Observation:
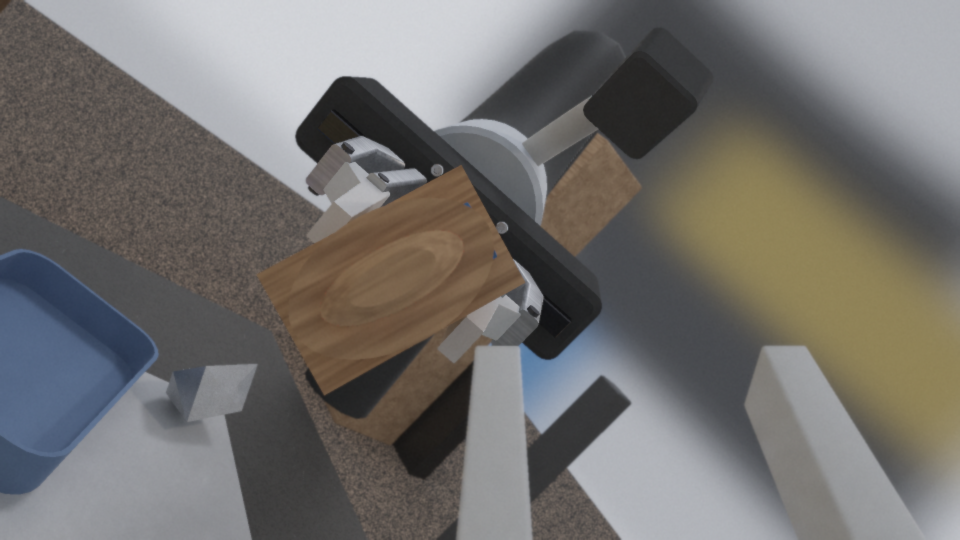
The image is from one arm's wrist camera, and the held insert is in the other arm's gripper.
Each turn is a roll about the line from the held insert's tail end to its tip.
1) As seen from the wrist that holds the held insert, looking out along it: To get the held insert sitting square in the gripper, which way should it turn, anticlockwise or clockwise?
Clockwise
